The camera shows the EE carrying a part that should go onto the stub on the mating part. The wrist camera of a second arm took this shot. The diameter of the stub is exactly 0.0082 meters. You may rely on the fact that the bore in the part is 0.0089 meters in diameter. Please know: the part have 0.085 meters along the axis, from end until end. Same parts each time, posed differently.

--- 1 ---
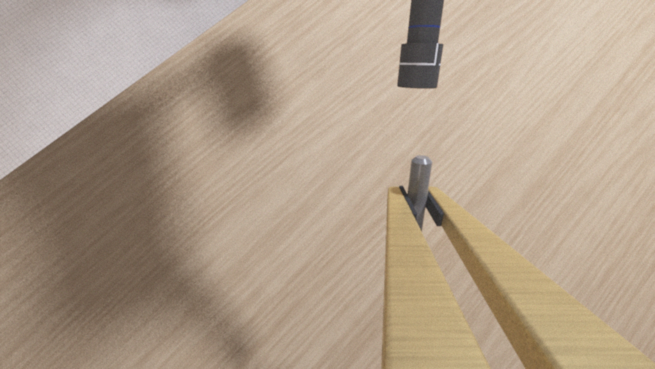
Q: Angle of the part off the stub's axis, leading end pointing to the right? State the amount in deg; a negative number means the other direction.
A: -0.4

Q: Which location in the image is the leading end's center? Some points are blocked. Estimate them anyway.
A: (416, 87)

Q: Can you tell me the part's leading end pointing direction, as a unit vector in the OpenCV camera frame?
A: [-0.02, 0.93, 0.37]

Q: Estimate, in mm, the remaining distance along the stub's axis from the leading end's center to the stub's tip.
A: 26.3 mm

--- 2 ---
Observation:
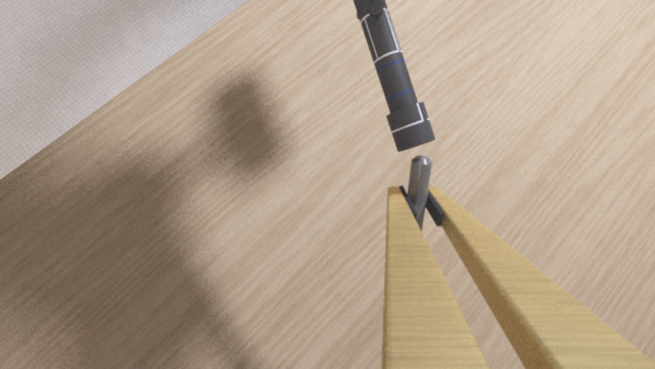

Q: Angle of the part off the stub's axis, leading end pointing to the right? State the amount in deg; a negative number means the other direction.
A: +24.4

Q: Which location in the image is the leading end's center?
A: (416, 146)

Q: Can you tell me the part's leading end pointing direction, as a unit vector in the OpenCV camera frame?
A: [0.33, 0.94, 0.06]

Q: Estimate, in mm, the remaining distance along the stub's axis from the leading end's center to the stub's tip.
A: 4.9 mm

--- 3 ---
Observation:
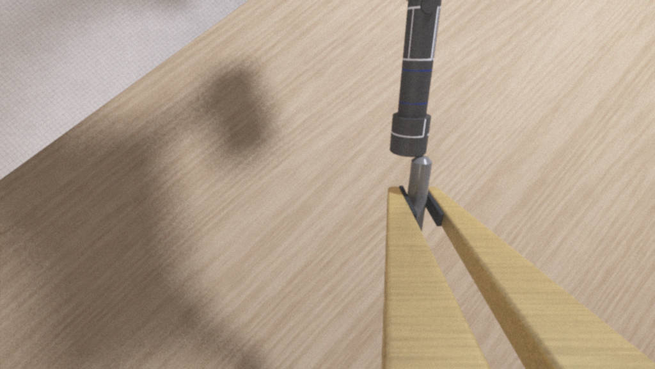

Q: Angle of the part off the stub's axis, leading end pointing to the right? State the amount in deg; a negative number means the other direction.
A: 0.0

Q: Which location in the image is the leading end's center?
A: (407, 151)

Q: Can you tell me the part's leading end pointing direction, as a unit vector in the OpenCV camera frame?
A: [0.01, 0.90, 0.43]

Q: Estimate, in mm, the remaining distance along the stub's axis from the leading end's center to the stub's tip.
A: 0.8 mm

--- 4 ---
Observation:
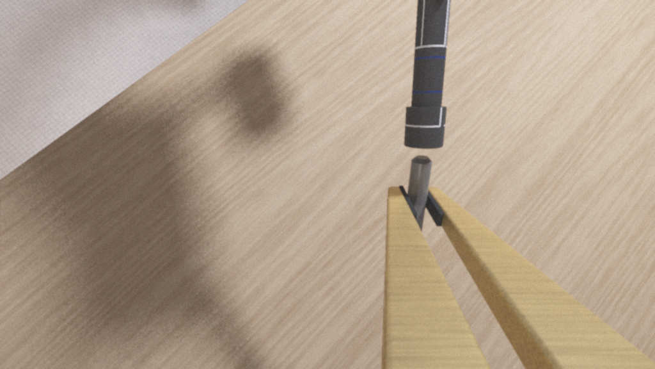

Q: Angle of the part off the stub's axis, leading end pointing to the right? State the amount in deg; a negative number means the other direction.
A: +3.2

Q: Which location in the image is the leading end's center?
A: (423, 145)

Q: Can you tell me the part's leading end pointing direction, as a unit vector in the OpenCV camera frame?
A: [0.02, 0.96, 0.29]

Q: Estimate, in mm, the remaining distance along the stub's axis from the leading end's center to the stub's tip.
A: 4.7 mm

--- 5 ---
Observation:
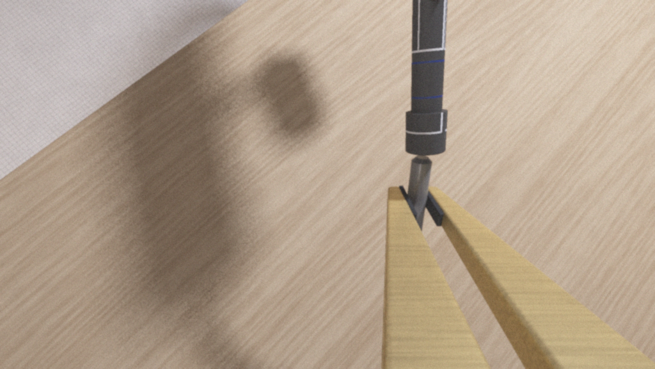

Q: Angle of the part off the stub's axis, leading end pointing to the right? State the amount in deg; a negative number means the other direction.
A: +5.6

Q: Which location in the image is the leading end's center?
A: (425, 150)

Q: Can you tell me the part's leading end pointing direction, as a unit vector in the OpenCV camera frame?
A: [0.08, 0.93, 0.35]

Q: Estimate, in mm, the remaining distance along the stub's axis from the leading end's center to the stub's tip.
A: 3.7 mm

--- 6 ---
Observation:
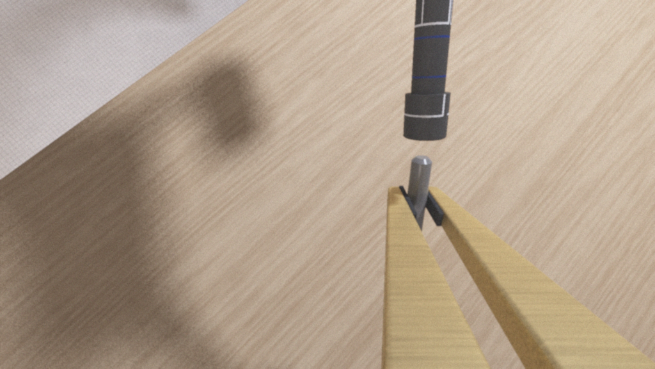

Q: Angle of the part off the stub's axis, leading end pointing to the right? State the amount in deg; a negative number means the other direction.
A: +3.3

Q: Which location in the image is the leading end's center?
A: (424, 136)

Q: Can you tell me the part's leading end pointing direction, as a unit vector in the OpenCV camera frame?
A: [0.04, 0.93, 0.36]

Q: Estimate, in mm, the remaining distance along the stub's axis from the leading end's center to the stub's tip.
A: 10.8 mm

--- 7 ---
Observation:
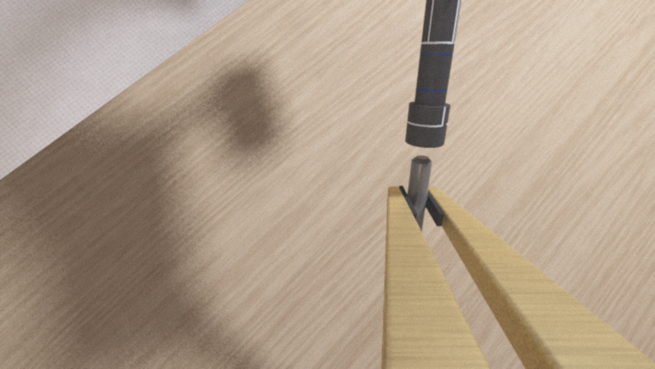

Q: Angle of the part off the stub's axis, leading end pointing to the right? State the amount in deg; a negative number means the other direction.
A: 0.0

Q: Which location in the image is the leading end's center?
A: (424, 142)

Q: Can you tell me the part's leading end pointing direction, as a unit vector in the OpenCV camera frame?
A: [0.00, 0.91, 0.41]

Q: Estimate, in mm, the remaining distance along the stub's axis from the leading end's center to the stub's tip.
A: 5.9 mm

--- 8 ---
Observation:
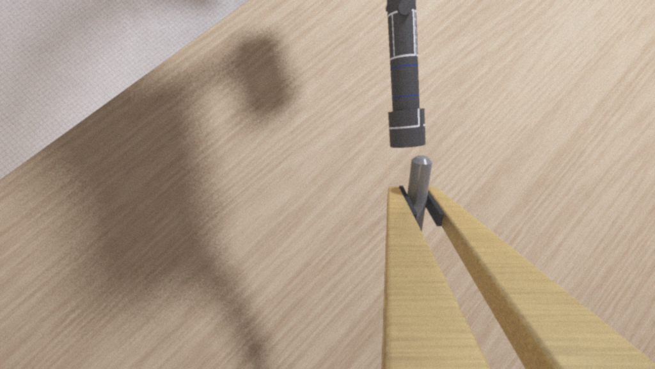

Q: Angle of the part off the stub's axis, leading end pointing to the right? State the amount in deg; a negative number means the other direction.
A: +8.9

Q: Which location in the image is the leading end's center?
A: (407, 145)

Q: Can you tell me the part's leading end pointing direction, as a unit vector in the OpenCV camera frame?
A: [0.10, 0.97, 0.21]

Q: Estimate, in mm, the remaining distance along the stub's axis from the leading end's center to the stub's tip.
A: 1.8 mm
